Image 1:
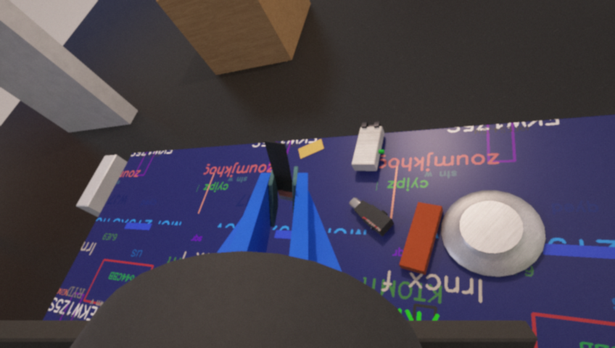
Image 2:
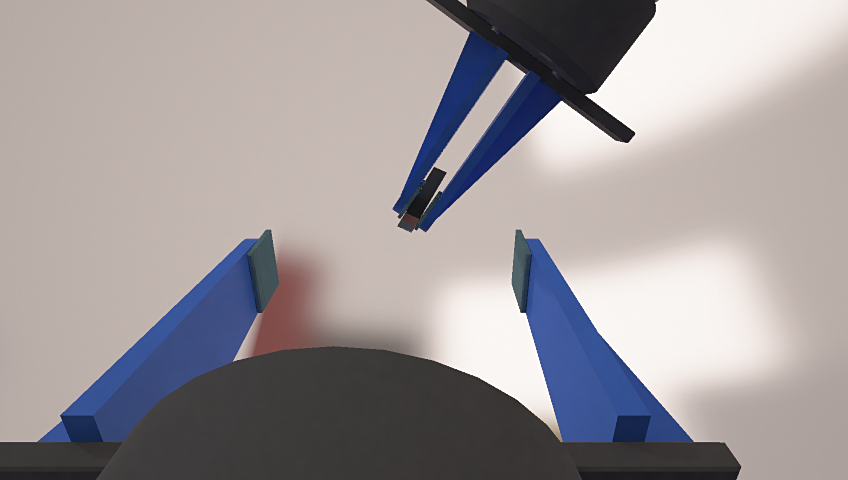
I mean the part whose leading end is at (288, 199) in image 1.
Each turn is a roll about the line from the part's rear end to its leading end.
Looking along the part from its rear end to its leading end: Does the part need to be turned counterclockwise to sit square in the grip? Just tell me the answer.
Yes
